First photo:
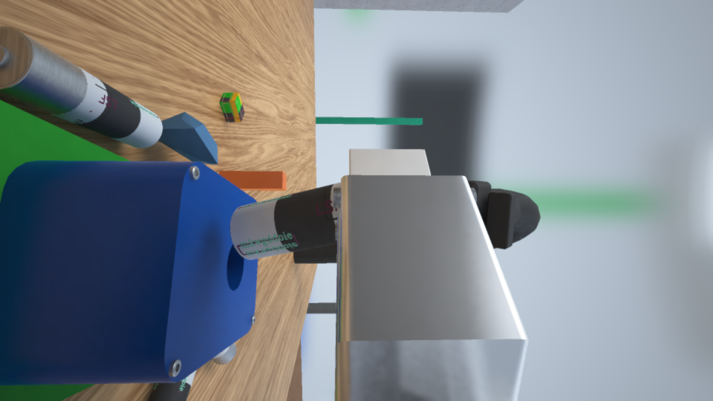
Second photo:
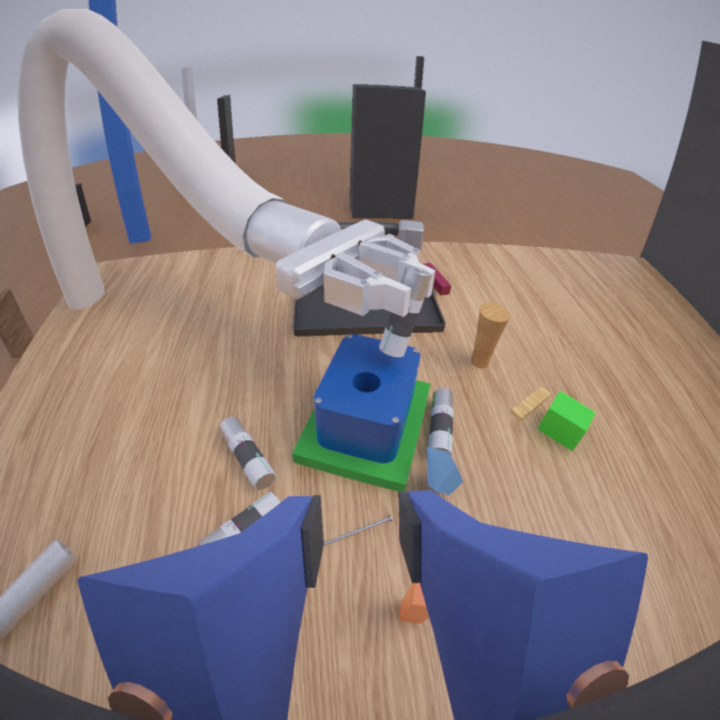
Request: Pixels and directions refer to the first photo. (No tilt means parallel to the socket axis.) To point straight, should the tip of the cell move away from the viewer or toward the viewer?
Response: toward
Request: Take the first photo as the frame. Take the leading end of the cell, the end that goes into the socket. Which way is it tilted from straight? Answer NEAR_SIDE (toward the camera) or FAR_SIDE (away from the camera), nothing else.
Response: FAR_SIDE
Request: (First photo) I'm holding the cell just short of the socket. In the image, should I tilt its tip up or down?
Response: Up
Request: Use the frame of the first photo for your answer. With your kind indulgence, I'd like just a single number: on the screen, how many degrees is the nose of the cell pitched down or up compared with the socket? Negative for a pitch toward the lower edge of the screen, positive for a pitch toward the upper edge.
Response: -9°
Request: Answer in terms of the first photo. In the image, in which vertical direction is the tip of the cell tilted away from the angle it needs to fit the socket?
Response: Down
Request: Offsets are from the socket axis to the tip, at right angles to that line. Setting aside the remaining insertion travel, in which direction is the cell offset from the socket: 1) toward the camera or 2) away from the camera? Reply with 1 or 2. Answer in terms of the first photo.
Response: 1
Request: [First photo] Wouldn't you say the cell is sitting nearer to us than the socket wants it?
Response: Yes
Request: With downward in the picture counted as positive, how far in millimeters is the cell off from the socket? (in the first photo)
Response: -14 mm
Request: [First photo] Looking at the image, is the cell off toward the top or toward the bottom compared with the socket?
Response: It's off toward the top of the image.
